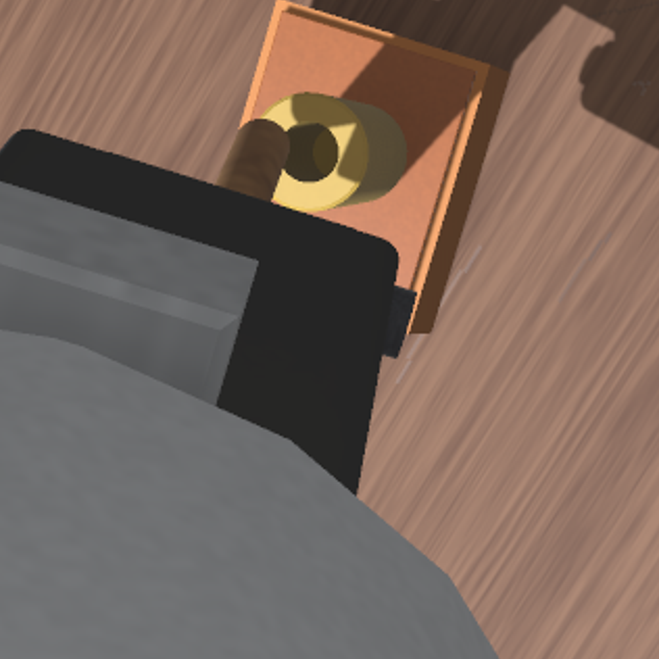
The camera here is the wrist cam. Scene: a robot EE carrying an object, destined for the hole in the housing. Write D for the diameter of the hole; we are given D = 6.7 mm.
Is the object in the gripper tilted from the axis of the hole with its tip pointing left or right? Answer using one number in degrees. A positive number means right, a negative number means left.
-1

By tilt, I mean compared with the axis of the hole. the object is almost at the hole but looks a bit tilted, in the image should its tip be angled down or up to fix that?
its tip should be angled down.

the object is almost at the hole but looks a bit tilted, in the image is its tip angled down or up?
its tip is angled up.

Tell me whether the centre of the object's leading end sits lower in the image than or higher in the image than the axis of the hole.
higher

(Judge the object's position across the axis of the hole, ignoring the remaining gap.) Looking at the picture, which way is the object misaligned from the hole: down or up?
Up
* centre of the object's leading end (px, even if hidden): (263, 141)
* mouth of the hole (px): (308, 152)
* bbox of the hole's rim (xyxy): [278, 121, 338, 182]
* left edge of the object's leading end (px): (244, 141)
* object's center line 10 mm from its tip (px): (250, 176)
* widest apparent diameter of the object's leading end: 40 px
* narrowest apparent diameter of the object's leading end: 36 px
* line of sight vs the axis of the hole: 8°
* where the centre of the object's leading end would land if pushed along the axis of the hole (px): (279, 142)
